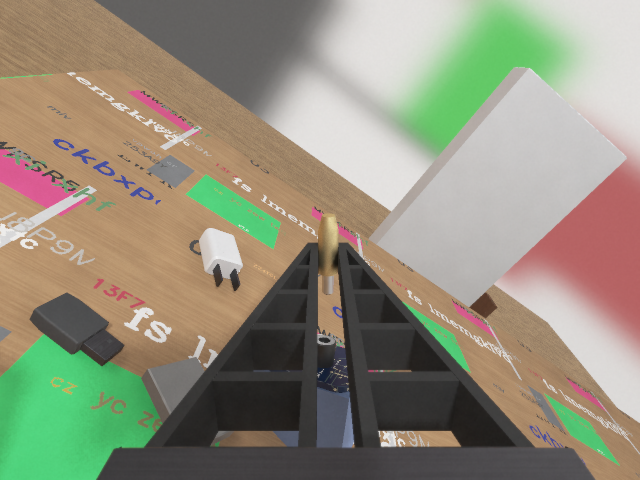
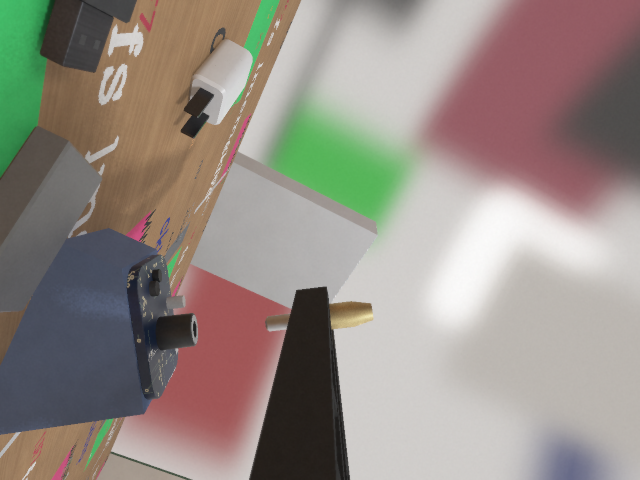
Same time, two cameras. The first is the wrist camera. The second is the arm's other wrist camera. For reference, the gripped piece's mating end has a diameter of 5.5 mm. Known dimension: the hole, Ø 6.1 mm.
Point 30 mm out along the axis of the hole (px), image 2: (276, 319)
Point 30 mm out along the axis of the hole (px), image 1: (331, 283)
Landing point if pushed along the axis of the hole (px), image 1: (321, 343)
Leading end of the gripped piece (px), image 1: (327, 293)
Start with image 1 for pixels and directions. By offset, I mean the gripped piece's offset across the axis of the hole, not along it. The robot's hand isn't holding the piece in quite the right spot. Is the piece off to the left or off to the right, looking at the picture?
It's off to the left.
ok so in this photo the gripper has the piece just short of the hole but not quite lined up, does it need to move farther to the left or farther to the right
farther to the right
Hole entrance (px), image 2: (194, 329)
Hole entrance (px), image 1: (324, 340)
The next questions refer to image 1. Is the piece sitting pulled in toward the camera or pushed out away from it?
Pulled in toward the camera, 4 mm.
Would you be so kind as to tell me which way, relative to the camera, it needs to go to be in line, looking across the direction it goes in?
Away from the camera
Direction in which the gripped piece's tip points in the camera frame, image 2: [-0.99, 0.13, 0.06]
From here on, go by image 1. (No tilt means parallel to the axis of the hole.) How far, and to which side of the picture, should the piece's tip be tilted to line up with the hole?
6° to the left
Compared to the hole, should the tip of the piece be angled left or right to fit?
Left.
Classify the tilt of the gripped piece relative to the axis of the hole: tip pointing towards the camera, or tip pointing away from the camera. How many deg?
8° away
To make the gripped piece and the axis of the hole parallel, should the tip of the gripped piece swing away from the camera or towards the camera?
Towards
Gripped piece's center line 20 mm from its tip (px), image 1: (328, 254)
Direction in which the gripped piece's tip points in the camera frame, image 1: [0.00, 0.94, 0.35]
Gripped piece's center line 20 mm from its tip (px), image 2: (320, 317)
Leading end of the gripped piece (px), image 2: (266, 324)
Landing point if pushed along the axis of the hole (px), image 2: (192, 333)
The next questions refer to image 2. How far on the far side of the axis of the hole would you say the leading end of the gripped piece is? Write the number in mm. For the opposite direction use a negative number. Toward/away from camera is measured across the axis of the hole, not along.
-4
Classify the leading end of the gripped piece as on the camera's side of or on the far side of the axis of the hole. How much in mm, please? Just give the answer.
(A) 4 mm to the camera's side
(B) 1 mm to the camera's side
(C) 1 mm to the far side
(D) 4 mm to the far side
A
